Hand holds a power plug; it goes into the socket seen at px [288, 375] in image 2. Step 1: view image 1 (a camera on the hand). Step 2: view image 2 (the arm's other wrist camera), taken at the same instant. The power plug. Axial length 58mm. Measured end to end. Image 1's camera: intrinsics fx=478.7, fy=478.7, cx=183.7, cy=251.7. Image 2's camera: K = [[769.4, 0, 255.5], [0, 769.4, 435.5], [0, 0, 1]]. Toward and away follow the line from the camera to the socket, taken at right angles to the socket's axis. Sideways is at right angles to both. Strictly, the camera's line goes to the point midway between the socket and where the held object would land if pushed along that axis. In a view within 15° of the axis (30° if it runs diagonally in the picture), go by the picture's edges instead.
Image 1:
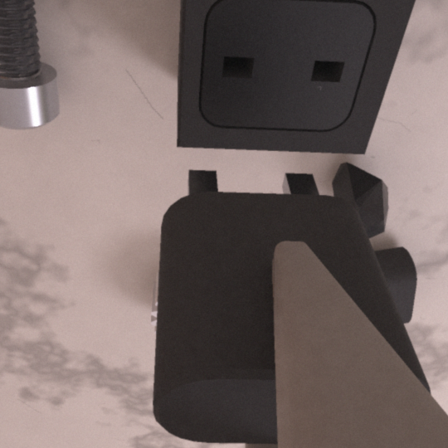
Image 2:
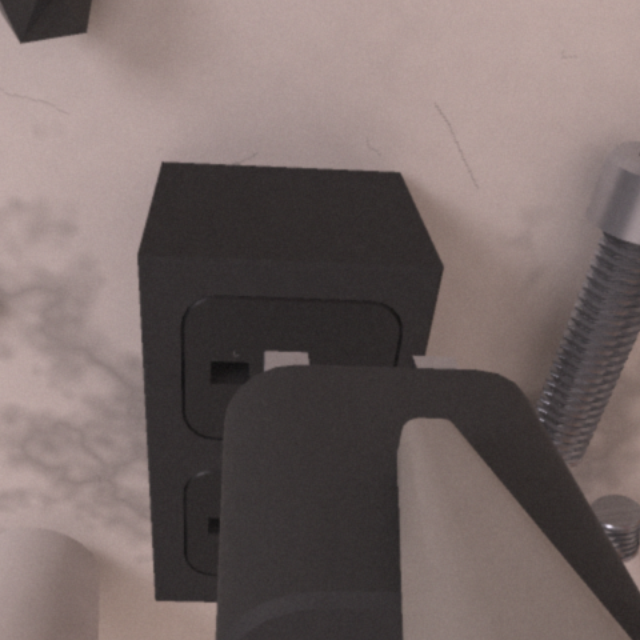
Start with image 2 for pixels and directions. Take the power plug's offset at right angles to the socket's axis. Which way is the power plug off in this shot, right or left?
It's off to the right.
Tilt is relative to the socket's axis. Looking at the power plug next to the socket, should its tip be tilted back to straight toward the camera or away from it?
Its tip should be tilted back toward the camera.
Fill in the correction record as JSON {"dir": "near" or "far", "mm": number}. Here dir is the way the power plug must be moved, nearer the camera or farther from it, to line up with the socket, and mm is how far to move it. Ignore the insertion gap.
{"dir": "far", "mm": 15}
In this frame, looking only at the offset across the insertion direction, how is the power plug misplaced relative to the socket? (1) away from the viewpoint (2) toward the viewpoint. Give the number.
2
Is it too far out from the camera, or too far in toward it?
Too far in toward the camera, 15 mm.
